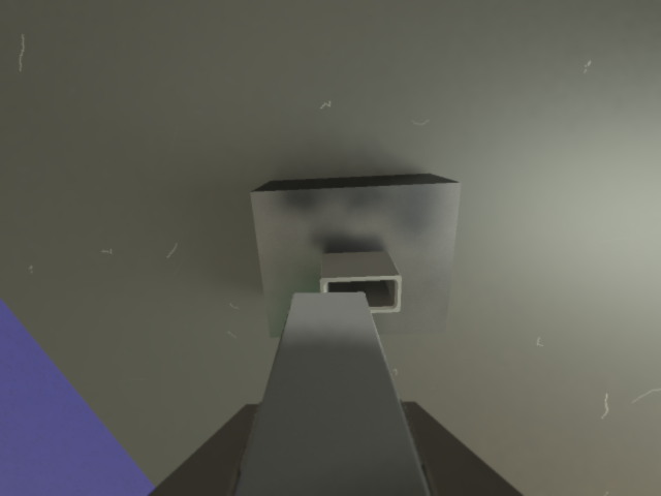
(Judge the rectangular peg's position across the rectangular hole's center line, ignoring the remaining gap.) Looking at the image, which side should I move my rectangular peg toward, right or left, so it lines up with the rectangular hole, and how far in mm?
Right, 13.2 mm
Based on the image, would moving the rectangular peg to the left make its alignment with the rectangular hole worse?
Yes
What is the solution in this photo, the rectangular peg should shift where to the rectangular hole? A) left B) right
B
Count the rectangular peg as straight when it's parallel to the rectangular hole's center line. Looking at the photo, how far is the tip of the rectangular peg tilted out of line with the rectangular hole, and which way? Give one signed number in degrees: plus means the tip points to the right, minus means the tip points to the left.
-2°
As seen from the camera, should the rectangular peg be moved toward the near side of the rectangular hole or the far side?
far
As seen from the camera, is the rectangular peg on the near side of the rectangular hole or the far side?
near
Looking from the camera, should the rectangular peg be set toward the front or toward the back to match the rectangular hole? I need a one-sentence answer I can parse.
It should be set toward the back.
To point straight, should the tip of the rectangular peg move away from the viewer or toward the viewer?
toward
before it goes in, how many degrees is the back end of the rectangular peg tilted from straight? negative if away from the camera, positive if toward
+6°
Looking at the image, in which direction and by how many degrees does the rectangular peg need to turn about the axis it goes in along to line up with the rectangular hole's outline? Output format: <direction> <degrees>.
counterclockwise 2
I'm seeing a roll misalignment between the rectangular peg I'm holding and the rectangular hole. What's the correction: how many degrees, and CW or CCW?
2° CCW
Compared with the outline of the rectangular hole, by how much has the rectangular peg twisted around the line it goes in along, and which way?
Clockwise, 2°.
